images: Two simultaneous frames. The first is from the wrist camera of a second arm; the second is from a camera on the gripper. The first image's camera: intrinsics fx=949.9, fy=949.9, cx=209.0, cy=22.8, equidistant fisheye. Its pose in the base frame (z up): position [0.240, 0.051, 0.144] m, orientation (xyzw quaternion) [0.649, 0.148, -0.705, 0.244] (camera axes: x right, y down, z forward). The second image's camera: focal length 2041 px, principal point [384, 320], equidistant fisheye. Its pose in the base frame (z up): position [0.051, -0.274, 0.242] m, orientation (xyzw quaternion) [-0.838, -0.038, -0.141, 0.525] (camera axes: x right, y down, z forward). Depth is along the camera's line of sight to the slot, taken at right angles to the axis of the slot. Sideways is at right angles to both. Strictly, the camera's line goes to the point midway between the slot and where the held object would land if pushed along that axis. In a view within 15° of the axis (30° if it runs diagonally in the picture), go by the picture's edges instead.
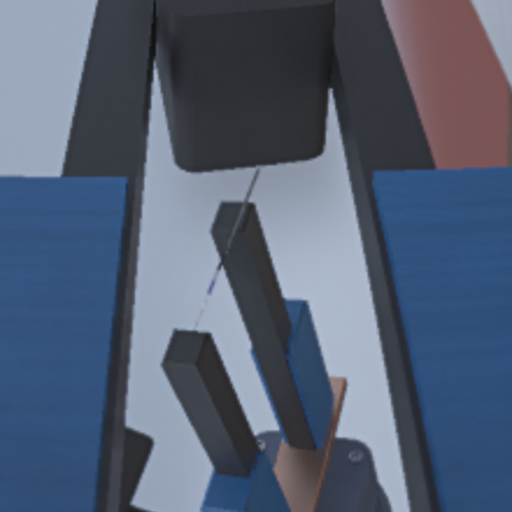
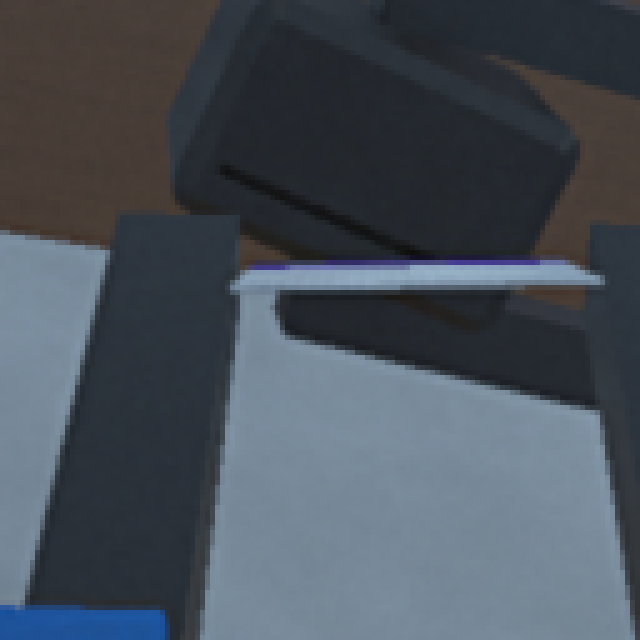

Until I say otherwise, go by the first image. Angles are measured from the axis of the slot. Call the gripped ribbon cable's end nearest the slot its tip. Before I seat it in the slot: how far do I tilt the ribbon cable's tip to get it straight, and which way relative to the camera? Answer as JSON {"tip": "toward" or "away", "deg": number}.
{"tip": "away", "deg": 10}
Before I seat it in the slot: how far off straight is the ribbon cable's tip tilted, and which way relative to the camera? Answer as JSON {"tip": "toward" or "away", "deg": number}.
{"tip": "toward", "deg": 10}
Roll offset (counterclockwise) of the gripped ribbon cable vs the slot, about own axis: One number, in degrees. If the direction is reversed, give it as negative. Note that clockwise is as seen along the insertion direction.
26
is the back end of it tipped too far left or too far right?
left
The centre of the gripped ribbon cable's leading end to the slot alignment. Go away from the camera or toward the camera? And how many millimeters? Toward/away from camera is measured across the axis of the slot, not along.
away, 2.1 mm
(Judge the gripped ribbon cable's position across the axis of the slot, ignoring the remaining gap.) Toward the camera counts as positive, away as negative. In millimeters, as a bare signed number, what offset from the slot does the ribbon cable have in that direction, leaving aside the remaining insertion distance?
2.1
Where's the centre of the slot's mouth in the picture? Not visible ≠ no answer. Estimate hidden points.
[267, 97]
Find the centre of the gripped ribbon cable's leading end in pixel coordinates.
[239, 217]
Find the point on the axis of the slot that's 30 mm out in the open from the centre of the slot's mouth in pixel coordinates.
[263, 207]
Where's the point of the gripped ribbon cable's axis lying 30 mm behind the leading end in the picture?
[211, 287]
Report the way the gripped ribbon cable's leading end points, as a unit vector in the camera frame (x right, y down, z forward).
[0.20, -0.72, -0.67]
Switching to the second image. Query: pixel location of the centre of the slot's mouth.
[342, 223]
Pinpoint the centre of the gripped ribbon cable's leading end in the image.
[406, 263]
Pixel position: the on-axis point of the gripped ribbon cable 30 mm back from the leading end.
[414, 279]
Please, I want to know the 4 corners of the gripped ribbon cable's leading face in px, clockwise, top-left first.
[261, 263], [551, 257], [551, 264], [261, 270]
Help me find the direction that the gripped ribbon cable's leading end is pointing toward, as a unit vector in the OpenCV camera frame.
[-0.01, -0.07, 1.00]
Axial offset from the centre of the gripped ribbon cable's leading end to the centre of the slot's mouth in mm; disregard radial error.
31.1 mm
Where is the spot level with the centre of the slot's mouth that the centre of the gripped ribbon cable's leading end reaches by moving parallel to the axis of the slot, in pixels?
[370, 184]
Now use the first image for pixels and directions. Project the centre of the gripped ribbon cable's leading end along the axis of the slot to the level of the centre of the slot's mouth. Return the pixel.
[241, 103]
